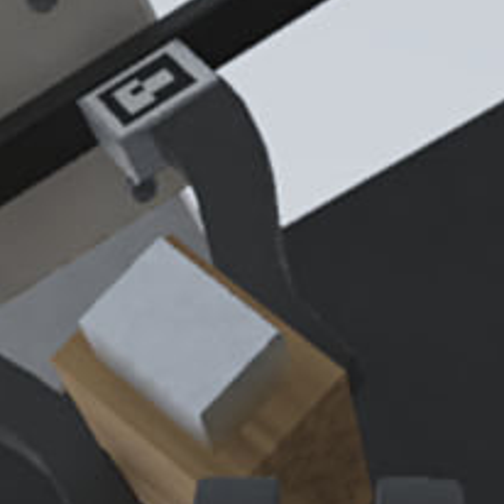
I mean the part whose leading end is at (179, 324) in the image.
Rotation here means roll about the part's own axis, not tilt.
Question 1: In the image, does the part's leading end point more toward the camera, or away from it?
Toward

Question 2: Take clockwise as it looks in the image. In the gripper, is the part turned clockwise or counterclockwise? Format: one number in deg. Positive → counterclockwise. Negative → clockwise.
15

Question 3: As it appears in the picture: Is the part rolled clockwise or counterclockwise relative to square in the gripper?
Counterclockwise
